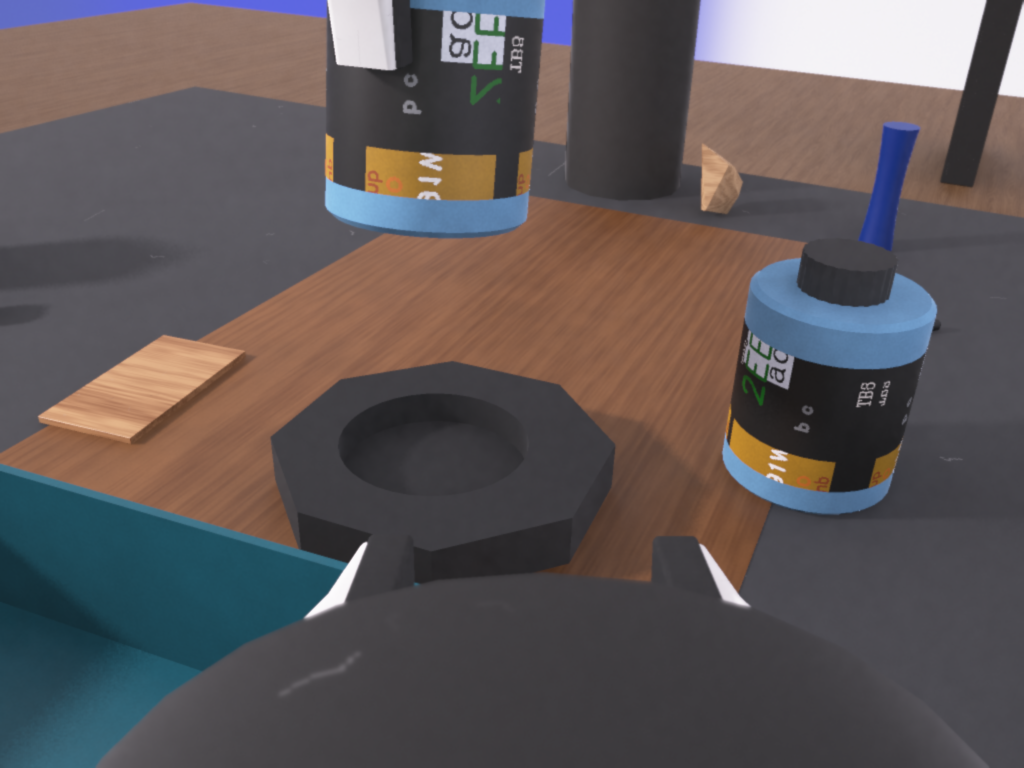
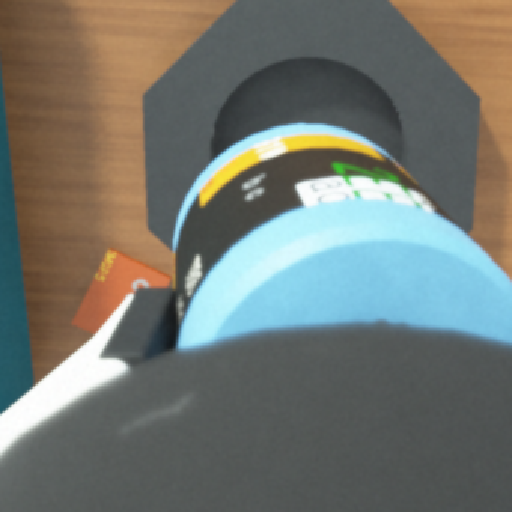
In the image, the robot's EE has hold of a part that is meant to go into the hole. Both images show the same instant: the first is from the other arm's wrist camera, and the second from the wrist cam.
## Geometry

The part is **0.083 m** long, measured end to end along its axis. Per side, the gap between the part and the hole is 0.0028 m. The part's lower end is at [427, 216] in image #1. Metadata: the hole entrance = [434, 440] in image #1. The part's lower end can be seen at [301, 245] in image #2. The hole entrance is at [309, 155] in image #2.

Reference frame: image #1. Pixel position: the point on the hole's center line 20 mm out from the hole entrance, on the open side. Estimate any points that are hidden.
[433, 389]
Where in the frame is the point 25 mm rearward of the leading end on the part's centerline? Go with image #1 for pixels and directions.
[431, 129]
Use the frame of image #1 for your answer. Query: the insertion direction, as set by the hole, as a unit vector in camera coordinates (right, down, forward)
[-0.03, 0.87, 0.48]
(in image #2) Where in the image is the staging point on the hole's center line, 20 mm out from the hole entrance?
[310, 172]
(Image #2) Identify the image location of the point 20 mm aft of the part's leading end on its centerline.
[315, 278]
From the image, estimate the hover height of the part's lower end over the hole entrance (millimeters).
80.4 mm
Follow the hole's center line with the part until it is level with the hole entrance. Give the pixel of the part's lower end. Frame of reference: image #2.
[298, 156]
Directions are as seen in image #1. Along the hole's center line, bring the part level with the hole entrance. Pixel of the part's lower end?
[430, 445]
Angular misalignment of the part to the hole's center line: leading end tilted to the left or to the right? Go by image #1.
left
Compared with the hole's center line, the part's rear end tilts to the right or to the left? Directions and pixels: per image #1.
right
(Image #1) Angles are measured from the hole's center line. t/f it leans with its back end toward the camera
false
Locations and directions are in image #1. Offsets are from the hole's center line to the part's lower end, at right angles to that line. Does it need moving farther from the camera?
Yes.
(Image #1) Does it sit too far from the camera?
No.
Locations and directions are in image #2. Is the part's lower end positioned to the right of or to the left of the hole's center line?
left
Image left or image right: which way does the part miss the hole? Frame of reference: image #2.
Image left
